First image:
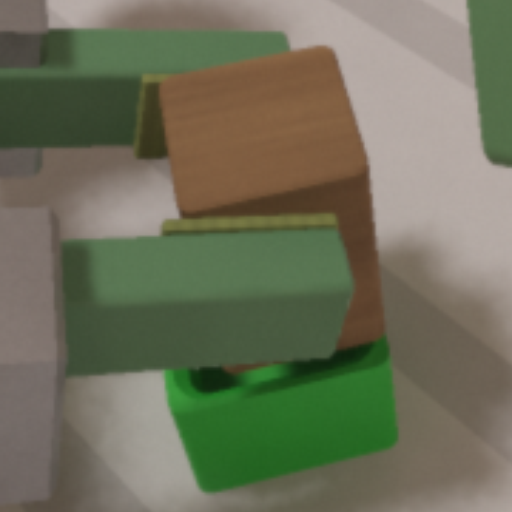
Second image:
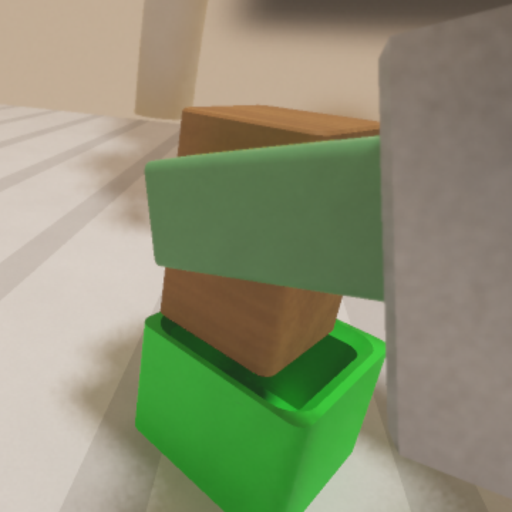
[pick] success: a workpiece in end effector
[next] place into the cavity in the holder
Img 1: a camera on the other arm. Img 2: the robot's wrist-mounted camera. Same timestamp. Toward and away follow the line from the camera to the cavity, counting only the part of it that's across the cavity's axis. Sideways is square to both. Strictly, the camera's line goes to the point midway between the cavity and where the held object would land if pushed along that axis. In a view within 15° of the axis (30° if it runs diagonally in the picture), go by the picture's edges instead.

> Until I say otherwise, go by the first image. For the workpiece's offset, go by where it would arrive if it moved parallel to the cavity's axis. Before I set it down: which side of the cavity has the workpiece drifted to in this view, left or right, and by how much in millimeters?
Right, 4.2 millimeters
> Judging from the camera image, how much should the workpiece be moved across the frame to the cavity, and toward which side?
4.2 mm toward the left
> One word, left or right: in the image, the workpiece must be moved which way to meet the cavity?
left
